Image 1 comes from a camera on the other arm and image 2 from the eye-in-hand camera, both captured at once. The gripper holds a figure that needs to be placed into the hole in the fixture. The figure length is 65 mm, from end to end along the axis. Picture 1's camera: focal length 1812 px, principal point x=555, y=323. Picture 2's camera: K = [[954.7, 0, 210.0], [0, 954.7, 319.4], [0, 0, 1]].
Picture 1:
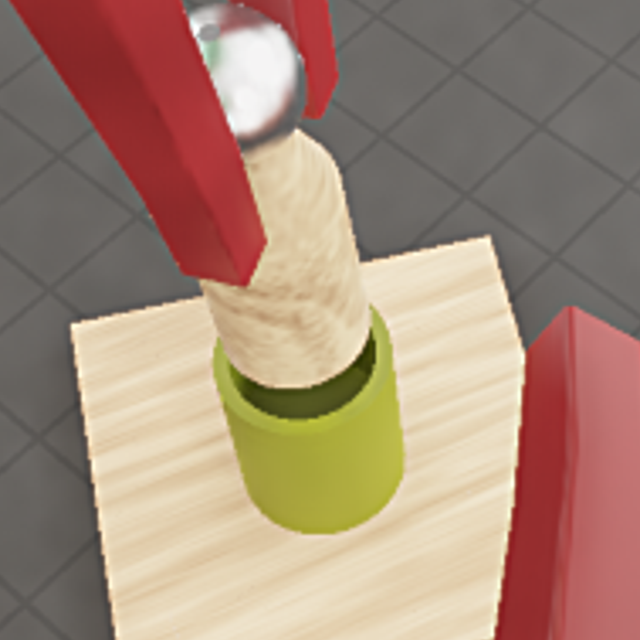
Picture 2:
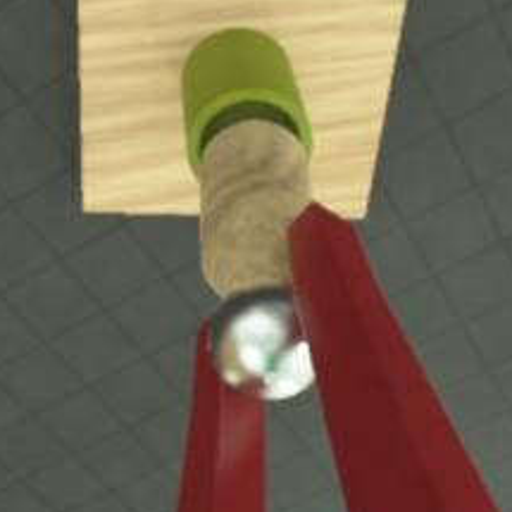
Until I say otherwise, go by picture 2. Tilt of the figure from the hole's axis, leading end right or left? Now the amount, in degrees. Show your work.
Leading end at x=253, y=168
50 mm back along its center line: x=267, y=317
If it were straight, that would be at x=282, y=316
The difference has a component of 15.3 px left
At about 6.01 px/mm, that's 15.3 / 6.01 = 2.5 mm
Its back end leans asin(2.5 / 50) = 3° that way, so its leading end points right
So: 3° right
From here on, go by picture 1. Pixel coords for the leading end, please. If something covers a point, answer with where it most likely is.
x=296, y=324
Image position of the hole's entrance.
x=302, y=355
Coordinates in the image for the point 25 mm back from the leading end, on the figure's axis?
x=267, y=228
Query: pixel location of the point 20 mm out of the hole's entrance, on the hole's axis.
x=287, y=281
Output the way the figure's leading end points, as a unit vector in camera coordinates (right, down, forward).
[0.04, 0.52, 0.85]
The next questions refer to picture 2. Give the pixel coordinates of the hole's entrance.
x=249, y=148
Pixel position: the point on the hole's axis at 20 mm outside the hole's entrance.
x=259, y=196
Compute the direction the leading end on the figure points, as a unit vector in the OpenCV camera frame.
[-0.01, -0.62, 0.78]
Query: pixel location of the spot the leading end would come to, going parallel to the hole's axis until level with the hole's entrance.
x=249, y=148
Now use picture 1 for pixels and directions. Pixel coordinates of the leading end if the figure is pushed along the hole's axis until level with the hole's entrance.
x=302, y=355
